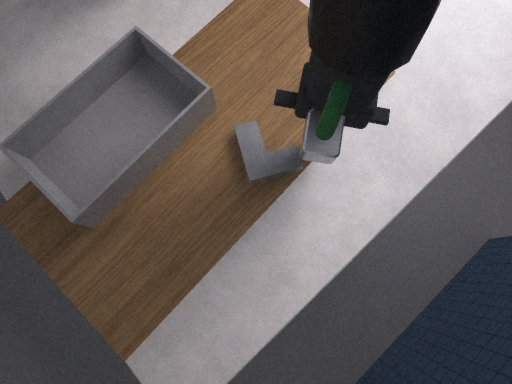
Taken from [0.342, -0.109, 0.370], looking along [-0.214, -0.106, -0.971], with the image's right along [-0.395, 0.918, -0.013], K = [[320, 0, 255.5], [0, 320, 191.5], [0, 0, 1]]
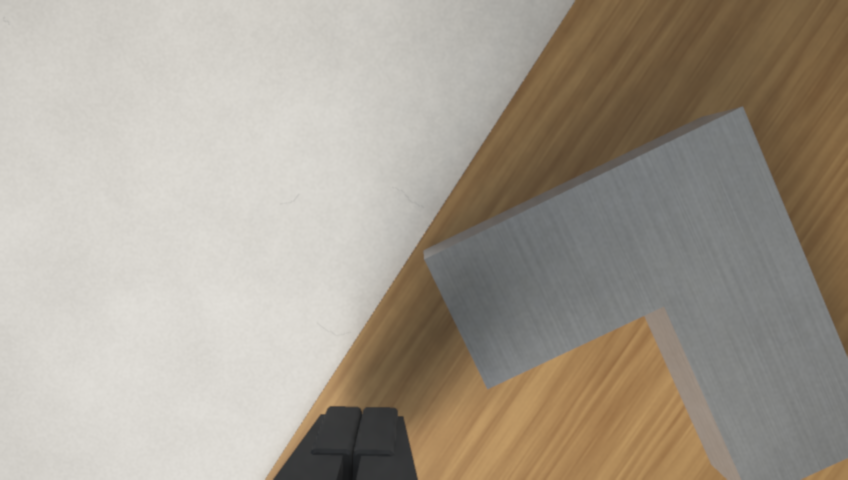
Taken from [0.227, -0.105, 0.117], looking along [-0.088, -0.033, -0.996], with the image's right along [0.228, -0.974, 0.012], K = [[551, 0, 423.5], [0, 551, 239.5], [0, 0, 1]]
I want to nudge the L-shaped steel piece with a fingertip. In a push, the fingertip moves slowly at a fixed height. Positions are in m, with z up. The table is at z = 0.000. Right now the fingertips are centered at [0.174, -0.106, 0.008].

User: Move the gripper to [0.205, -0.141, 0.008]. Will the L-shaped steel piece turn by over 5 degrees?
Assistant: No.

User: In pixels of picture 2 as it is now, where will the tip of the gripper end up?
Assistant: [567, 336]

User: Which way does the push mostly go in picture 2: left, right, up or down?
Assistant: right

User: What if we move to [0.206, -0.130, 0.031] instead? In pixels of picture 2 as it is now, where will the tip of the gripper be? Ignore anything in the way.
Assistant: [540, 352]

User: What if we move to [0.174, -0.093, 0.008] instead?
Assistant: [302, 426]
